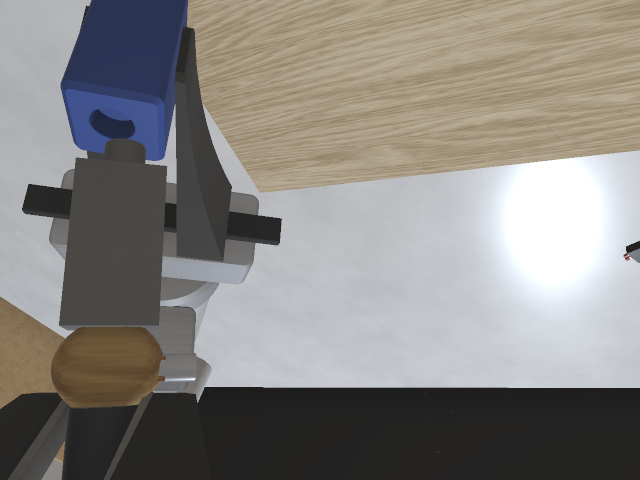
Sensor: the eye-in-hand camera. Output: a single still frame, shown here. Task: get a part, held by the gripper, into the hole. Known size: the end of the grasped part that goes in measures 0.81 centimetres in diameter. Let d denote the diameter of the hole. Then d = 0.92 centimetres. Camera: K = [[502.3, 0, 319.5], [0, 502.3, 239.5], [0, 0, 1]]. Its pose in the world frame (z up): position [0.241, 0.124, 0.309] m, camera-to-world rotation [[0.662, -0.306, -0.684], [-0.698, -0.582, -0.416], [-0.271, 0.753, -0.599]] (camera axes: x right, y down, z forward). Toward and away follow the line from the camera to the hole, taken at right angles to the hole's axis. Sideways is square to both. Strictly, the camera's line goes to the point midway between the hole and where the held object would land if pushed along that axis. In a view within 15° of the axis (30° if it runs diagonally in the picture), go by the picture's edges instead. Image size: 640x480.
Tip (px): [125, 146]
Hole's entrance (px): [111, 124]
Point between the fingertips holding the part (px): [113, 401]
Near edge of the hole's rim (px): [115, 110]
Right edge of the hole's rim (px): [134, 131]
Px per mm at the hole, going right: 5.1
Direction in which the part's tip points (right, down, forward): [-0.03, -0.97, 0.25]
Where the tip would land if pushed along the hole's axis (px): [130, 127]
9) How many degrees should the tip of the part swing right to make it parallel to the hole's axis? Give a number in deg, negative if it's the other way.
+9
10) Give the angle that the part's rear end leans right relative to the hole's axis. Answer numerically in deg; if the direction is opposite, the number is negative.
+9
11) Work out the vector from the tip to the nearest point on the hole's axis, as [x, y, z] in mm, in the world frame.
[-1.8, 3.2, 1.1]
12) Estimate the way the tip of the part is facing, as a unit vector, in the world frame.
[0.11, 0.48, -0.87]
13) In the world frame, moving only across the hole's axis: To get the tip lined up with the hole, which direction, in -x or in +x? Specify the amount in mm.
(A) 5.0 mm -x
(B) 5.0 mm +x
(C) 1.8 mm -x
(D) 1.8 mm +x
C
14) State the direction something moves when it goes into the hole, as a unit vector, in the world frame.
[-0.09, 0.29, -0.95]
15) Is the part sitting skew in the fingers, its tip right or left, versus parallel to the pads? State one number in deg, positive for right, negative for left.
-2
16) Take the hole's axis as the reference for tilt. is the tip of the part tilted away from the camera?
no
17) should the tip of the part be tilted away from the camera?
yes
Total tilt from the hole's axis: 16 degrees
